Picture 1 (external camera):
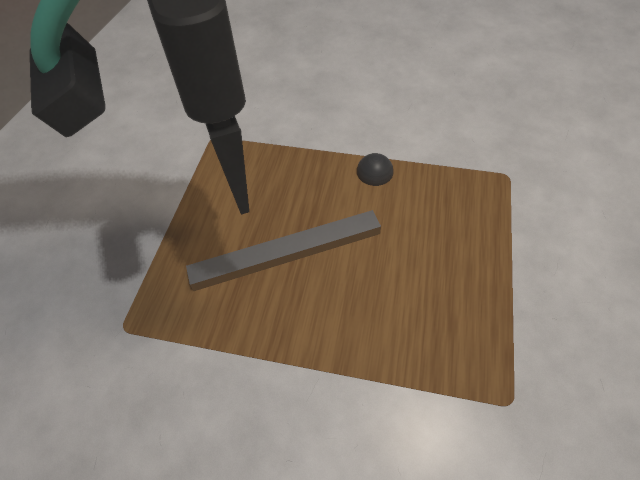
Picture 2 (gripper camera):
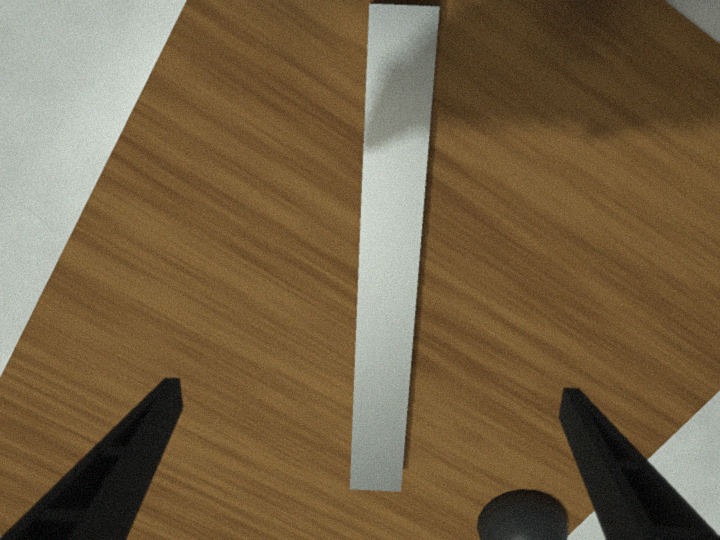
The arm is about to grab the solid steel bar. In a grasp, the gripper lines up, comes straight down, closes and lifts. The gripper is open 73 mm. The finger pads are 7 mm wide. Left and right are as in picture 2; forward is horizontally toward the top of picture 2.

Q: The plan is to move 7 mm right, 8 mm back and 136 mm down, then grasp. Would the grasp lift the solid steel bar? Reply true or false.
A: true

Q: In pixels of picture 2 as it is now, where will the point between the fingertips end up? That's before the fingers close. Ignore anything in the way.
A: (392, 216)

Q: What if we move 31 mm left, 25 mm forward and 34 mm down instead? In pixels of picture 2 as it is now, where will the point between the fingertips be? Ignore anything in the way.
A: (237, 216)

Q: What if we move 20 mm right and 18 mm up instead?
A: (492, 461)
